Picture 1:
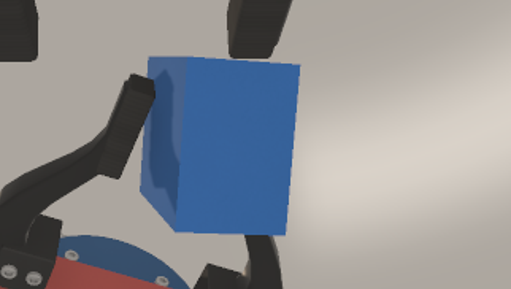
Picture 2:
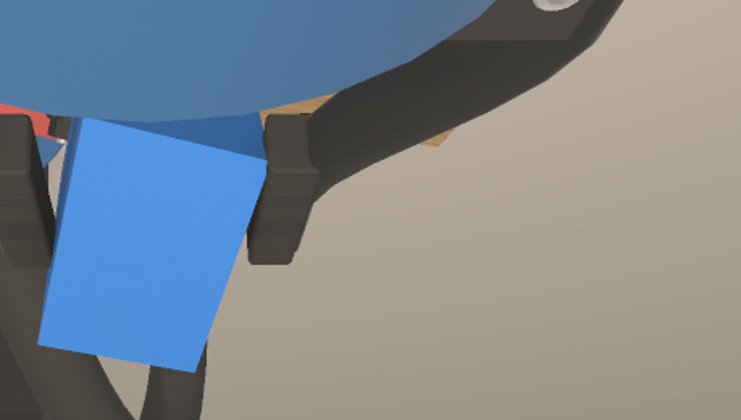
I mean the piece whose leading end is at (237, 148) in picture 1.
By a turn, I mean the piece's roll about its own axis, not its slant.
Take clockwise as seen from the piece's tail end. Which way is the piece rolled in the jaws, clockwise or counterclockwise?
Clockwise
